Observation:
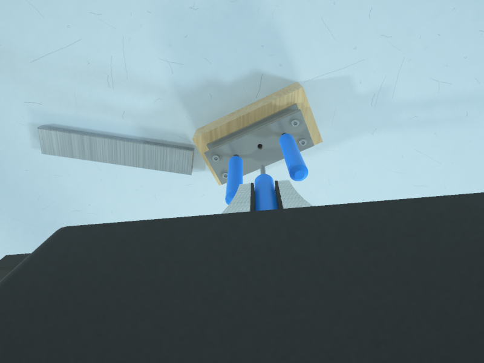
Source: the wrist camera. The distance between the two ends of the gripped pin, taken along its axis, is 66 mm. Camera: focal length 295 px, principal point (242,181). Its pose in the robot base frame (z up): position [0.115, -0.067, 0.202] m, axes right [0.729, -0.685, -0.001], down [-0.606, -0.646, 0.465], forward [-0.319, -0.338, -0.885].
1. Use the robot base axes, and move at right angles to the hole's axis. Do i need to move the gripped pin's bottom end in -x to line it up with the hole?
Yes
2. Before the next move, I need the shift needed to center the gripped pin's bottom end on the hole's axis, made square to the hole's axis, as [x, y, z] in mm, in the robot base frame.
[-1.6, -2.6, 0.0]
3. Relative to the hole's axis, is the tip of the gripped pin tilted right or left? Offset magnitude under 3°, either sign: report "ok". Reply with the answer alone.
ok
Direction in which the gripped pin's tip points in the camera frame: [0.03, -0.40, 0.92]
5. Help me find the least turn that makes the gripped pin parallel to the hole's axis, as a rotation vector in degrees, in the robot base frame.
[4, -2, 0]
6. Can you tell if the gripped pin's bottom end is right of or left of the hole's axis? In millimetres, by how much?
0 mm
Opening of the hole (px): (259,146)
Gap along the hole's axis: 33 mm
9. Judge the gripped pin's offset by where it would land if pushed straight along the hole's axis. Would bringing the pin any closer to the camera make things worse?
Yes
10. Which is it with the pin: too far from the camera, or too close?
Too close to the camera, 3 mm.
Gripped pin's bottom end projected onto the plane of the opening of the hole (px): (259,141)
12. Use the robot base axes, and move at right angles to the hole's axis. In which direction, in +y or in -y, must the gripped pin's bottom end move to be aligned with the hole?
-y
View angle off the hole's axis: 21°
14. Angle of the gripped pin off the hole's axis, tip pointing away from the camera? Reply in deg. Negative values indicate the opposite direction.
5
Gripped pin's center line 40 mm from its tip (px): (265,202)
